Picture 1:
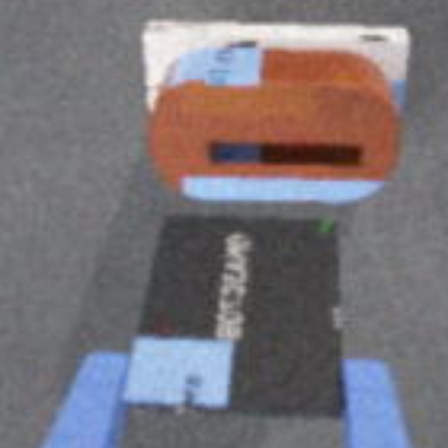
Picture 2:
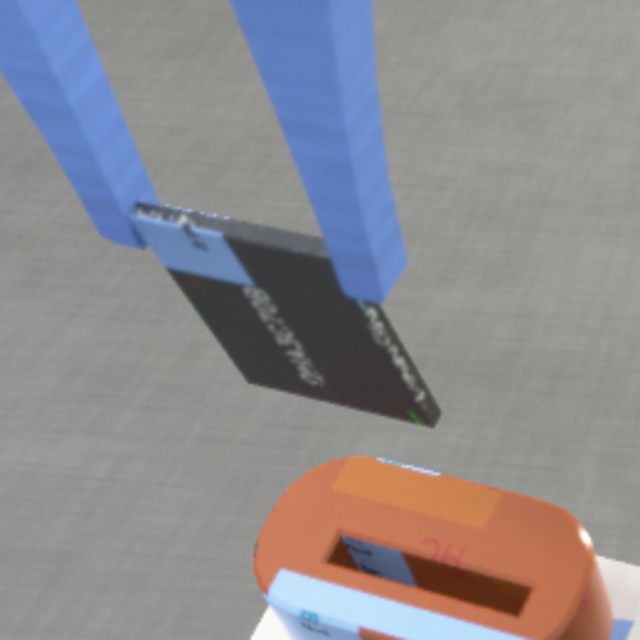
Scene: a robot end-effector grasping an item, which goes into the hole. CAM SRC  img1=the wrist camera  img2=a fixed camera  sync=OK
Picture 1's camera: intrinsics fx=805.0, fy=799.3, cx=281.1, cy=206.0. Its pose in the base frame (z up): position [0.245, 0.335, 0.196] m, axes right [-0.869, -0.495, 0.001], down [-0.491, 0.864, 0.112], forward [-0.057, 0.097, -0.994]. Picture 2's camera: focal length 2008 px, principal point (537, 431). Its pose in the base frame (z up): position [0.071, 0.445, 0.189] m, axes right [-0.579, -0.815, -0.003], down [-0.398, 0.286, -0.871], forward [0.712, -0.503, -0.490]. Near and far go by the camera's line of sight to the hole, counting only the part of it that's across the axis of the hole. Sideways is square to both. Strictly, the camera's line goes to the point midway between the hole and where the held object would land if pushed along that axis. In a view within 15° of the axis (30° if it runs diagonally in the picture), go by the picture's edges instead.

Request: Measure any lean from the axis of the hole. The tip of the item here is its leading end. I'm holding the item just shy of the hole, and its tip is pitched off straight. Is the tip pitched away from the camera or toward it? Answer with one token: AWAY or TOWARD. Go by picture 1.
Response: TOWARD

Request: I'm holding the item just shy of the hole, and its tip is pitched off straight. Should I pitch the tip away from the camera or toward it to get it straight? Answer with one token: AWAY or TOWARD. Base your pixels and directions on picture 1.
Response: AWAY

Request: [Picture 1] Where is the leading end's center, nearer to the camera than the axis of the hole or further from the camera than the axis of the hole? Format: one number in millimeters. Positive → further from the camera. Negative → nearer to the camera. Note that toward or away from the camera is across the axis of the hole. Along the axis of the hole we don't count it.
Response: -4

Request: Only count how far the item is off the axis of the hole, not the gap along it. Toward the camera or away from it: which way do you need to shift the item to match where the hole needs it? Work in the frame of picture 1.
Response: Away

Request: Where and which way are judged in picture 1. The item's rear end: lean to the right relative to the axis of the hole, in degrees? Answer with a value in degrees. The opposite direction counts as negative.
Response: -1

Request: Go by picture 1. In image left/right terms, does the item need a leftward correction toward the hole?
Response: No

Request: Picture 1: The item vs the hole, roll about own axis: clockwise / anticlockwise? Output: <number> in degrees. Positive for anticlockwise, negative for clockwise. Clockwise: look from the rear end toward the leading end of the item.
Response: 0
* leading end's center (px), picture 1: (250, 222)
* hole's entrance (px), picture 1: (286, 155)
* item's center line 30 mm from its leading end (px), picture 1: (235, 395)
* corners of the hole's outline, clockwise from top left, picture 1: (209, 143), (363, 147), (361, 168), (210, 164)
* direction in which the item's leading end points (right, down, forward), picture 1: [0.03, -0.63, 0.78]
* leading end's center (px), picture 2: (343, 398)
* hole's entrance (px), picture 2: (426, 572)
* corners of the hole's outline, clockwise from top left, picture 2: (340, 532), (532, 585), (517, 614), (324, 560)
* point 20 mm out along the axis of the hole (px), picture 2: (382, 477)
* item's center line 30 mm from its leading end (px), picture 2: (240, 239)
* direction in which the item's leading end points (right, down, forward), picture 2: [0.25, 0.50, 0.83]
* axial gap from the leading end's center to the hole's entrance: 27 mm
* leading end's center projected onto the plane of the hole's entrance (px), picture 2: (406, 532)
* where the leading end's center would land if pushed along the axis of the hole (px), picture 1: (257, 132)
